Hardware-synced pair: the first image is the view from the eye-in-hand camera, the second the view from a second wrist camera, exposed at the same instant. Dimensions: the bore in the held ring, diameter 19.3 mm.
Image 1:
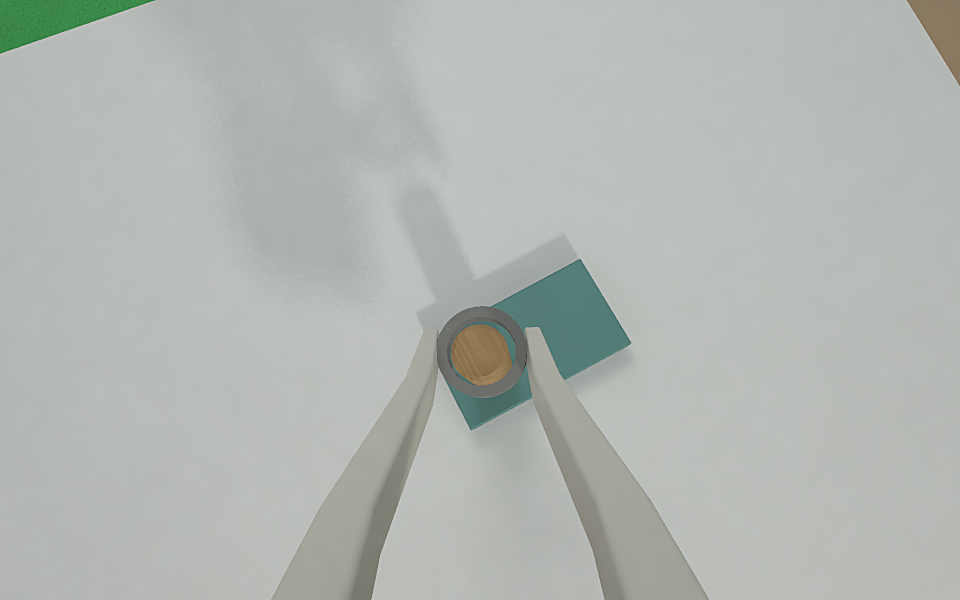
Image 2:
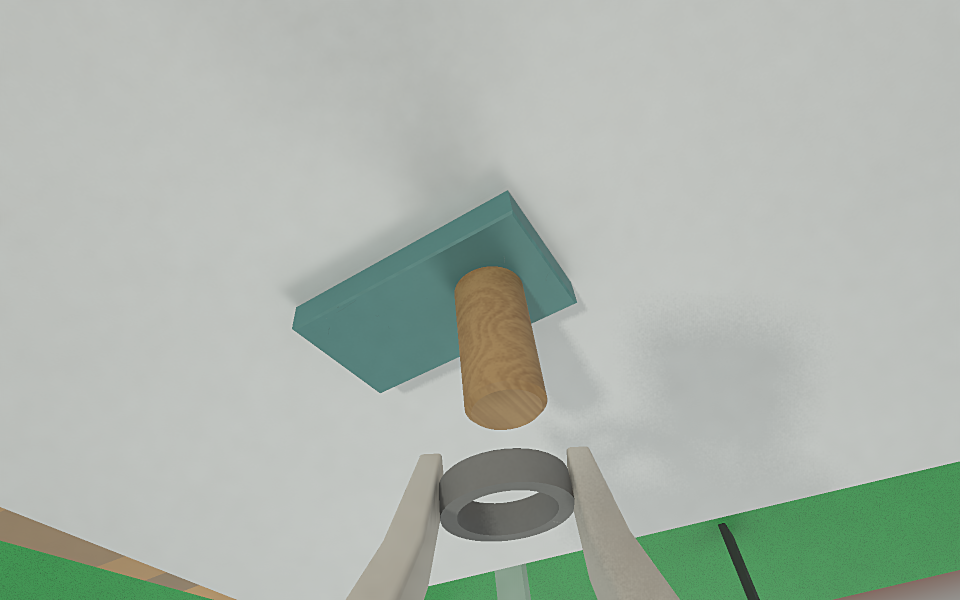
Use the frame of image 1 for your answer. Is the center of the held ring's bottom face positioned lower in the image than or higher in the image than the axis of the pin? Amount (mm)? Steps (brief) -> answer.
Leading end at (483, 353), pin at (479, 352)
Gap along the axis ≈ 17.8 mm
Pushed straight on, it lands at (487, 360)
Its miss has a component of 8.8 px down in the image
Scale that way ≈ 3.09 px/mm
Offset = 8.8 / 3.09 = 2.8 mm
Answer: Lower, 2.8 mm

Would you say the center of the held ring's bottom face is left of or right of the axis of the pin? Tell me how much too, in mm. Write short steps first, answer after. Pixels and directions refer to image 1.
Leading end at (483, 353), pin at (479, 352)
Gap along the axis ≈ 17.8 mm
Pushed straight on, it lands at (487, 360)
Its miss has a component of 8.9 px right
Scale that way ≈ 3.08 px/mm
Offset = 8.9 / 3.08 = 2.9 mm
Answer: Right, 2.9 mm

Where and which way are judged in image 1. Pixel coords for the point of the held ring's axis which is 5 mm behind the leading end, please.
(481, 351)

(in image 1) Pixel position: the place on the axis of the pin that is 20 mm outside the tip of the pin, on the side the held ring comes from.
(472, 342)

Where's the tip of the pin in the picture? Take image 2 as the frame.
(506, 410)

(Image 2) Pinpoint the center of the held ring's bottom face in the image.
(503, 481)

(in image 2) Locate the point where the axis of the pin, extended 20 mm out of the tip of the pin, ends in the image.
(520, 496)

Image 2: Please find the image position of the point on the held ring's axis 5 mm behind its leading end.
(507, 505)

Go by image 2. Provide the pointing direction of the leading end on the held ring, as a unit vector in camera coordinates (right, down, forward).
[-0.09, -0.71, 0.70]

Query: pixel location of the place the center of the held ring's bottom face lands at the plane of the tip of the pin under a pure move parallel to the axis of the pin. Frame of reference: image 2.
(493, 404)
